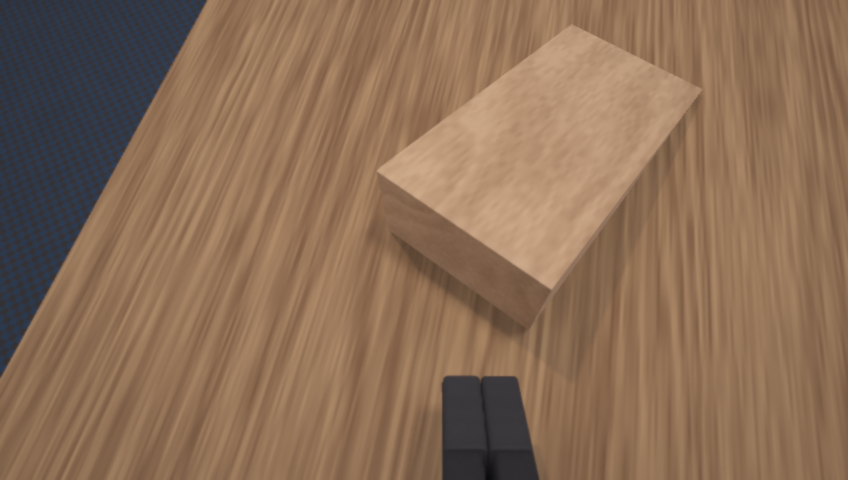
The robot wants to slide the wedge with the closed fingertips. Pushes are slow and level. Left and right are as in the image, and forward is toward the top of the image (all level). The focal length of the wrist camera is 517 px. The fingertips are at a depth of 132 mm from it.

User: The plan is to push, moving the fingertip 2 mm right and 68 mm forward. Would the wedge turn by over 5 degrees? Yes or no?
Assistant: Yes

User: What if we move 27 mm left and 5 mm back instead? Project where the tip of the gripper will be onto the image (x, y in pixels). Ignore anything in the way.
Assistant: (373, 425)
